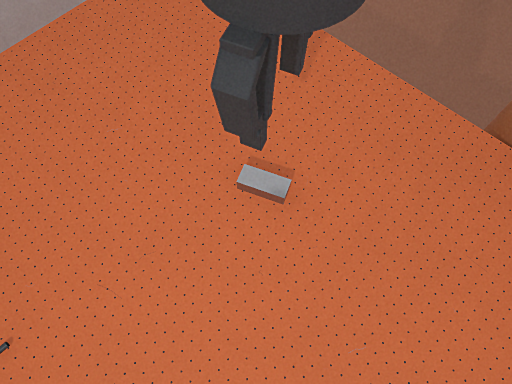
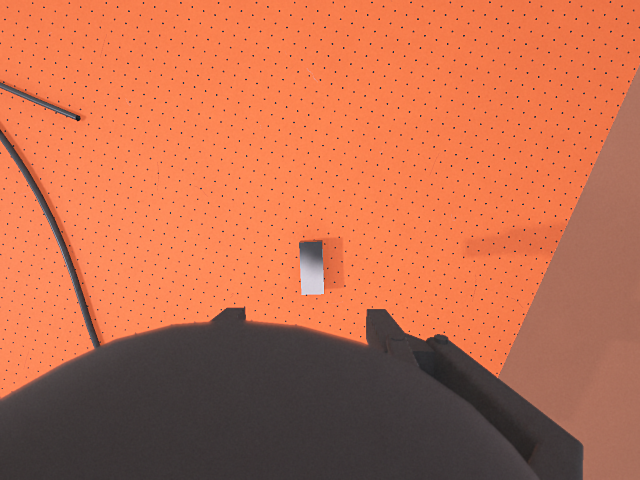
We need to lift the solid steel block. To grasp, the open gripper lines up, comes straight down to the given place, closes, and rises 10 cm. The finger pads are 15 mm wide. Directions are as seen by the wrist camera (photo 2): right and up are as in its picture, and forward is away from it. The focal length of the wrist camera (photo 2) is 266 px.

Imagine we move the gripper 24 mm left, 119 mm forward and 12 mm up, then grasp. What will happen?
A finger hits the solid steel block on the way in.
